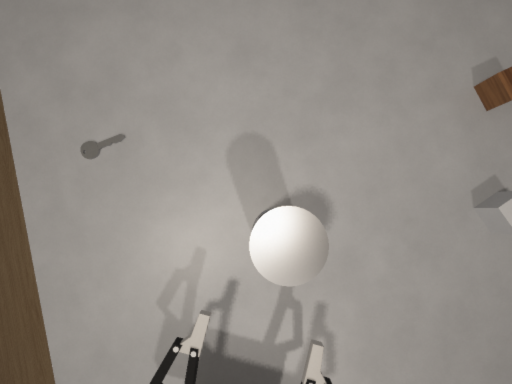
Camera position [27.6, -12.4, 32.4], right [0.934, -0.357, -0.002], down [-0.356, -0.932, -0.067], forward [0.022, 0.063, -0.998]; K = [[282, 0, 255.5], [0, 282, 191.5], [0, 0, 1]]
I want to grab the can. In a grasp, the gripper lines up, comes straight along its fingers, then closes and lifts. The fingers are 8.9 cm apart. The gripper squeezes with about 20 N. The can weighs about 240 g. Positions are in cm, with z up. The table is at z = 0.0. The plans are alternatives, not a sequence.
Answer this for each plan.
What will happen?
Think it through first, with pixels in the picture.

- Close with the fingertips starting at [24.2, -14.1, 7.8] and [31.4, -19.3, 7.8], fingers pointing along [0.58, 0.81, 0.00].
Open fingertips: [226, 243] and [326, 270]
Their height above the table: 7.8 cm
Way in: clear.
The fingers overlap it by 0.9 cm from their tips.
They meet a corner or a slope.
That's too steep for friction to hold.
Answer: It slips out as the fingers close.

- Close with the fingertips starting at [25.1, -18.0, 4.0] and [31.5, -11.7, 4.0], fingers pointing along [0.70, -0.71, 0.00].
Open fingertips: [253, 272] and [289, 191]
Their height above the table: 4.0 cm
Way in: clear.
The fingers overlap it by 1.9 cm from their tips.
Width at the pads: 5.0 cm
Once gripped, the pads press on it about 15° from head-on.
Weight: about 240 g
Center of mass: [280, 236]
The pads can hold that.
Answer: It's held firmly, and lifts cleanly.

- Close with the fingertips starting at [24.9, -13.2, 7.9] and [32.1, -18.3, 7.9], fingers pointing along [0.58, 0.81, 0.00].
Open fingertips: [229, 230] and [330, 257]
Their height above the table: 7.9 cm
Way in: clear.
The fingers overlap it by 2.1 cm from their tips.
Width at the pads: 5.1 cm
Once gripped, the pads press on it about 10° from head-on.
Weight: about 240 g
Center of mass: [280, 236]
The pads can hold that.
Answer: It's held firmly, and lifts cleanly.

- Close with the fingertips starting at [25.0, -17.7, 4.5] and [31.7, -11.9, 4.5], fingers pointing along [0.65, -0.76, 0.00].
Open fingertips: [250, 271] and [293, 191]
Their height above the table: 4.5 cm
Way in: clear.
The fingers overlap it by 1.9 cm from their tips.
Width at the pads: 5.0 cm
Once gripped, the pads press on it about 15° from head-on.
Weight: about 240 g
Center of mass: [280, 236]
The pads can hold that.
Answer: It's held firmly, and lifts cleanly.

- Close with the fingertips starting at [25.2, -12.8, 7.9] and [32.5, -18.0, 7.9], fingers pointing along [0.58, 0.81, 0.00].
Open fingertips: [232, 225] and [332, 252]
Their height above the table: 7.9 cm
Way in: clear.
The fingers overlap it by 2.6 cm from their tips.
Width at the pads: 5.2 cm
Once gripped, the pads press on it head-on.
Weight: about 240 g
Center of mass: [280, 236]
The pads can hold that.
Answer: It's held firmly, and lifts cleanly.

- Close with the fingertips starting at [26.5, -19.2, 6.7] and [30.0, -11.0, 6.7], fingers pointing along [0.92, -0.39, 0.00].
Open fingertips: [271, 286] and [275, 187]
Their height above the table: 6.7 cm
Way in: clear.
The fingers overlap it by 2.0 cm from their tips.
Width at the pads: 5.0 cm
Once gripped, the pads press on it about 15° from head-on.
Weight: about 240 g
Center of mass: [280, 236]
The pads can hold that.
Answer: It's held firmly, and lifts cleanly.

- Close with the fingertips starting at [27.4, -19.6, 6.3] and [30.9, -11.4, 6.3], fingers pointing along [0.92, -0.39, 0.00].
Open fingertips: [282, 286] and [285, 188]
Their height above the table: 6.3 cm
Way in: clear.
The fingers overlap it by 3.0 cm from their tips.
Width at the pads: 5.2 cm
Once gripped, the pads press on it head-on.
Weight: about 240 g
Center of mass: [280, 236]
The pads can hold that.
Answer: It's held firmly, and lifts cleanly.
